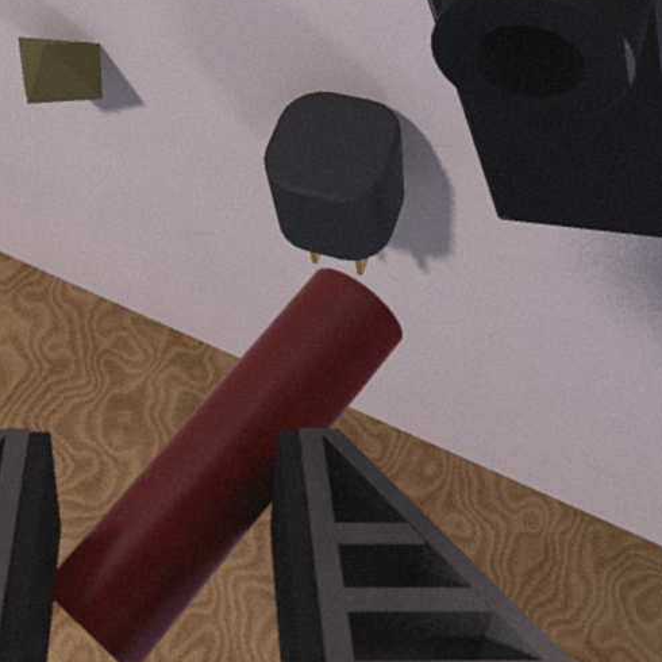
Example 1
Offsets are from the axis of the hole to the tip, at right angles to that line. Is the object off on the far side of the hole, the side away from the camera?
Yes
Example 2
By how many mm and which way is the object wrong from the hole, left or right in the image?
7.7 mm left
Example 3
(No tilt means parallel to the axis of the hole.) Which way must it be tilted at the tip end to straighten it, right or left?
left
